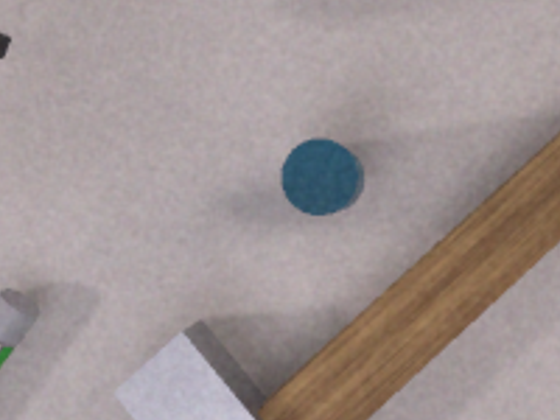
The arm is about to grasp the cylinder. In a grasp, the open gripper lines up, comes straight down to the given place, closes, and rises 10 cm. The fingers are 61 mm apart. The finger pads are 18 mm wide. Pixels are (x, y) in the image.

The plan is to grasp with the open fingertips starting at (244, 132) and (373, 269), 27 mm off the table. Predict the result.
It's held firmly, and lifts cleanly.
